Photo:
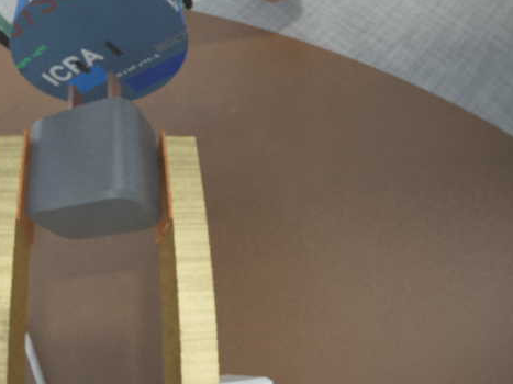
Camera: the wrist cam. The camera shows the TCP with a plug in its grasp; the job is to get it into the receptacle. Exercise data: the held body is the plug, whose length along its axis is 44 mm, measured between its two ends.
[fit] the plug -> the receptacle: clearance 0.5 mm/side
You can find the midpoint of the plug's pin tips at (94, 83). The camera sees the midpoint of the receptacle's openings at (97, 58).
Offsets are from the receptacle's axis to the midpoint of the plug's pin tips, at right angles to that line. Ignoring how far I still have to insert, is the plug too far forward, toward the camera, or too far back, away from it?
It's too far back.
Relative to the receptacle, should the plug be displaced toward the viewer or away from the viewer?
Toward the viewer
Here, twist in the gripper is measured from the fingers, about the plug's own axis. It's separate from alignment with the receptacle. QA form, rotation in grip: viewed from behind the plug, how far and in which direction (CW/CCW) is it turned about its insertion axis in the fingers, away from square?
26° CCW
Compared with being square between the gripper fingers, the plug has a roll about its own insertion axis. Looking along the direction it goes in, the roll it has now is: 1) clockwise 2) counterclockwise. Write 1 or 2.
2
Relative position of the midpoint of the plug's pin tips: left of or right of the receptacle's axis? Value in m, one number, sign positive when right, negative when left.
-0.001
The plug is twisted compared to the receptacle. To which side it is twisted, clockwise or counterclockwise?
Clockwise
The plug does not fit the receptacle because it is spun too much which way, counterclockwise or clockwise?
clockwise
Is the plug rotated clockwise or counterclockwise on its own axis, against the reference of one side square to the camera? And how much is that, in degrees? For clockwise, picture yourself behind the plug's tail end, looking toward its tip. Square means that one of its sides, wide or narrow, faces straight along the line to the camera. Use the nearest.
26° counterclockwise
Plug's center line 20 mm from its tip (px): (94, 138)
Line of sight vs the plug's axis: 49°
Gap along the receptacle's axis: 0.010 m
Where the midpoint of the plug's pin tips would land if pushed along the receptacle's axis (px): (94, 60)
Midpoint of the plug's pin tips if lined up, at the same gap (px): (97, 80)
